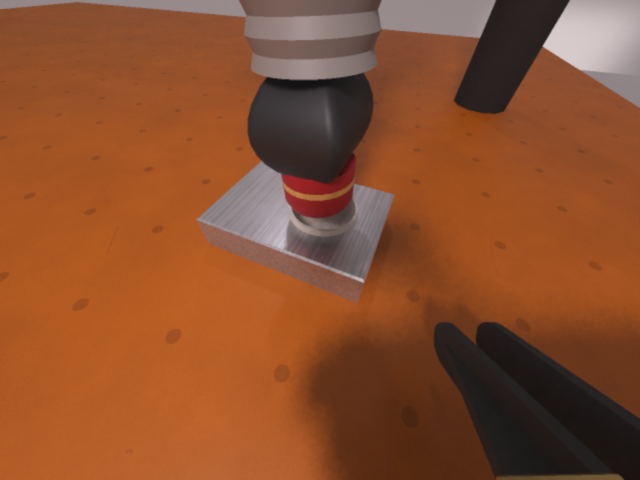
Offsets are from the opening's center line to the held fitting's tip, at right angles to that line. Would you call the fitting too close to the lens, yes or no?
Yes

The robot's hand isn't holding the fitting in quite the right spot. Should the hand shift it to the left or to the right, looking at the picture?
It should shift it to the right.

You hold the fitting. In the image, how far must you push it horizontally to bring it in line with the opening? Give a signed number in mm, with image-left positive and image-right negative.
-2.3 mm

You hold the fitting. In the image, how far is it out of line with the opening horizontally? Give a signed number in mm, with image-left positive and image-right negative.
+2.3 mm

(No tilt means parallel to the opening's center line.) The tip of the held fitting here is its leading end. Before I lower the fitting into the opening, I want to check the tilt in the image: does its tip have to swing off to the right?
No

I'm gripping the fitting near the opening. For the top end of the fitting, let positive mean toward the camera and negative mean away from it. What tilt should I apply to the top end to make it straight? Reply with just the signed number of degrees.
3

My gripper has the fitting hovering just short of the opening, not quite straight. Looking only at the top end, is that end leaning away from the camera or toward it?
Away from the camera.
